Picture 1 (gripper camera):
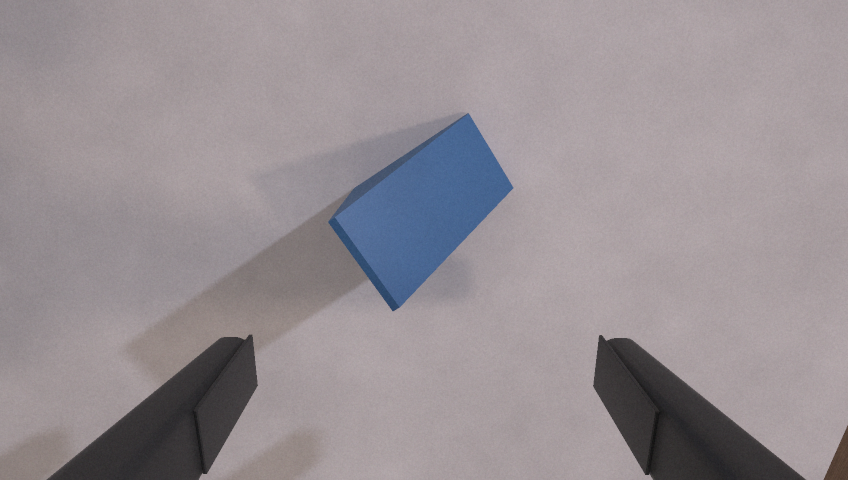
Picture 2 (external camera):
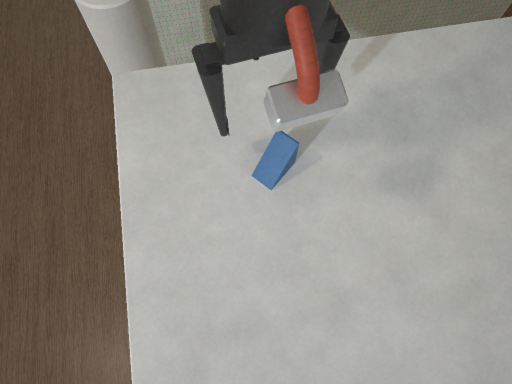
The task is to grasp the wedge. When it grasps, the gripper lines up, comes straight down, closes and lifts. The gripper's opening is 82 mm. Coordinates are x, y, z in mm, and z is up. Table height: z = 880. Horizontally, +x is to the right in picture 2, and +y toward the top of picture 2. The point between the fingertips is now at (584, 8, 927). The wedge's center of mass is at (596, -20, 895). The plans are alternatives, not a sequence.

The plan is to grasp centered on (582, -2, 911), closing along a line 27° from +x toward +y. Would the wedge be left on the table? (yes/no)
yes

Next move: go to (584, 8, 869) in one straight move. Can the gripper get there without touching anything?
No.

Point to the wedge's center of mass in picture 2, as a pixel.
(277, 158)
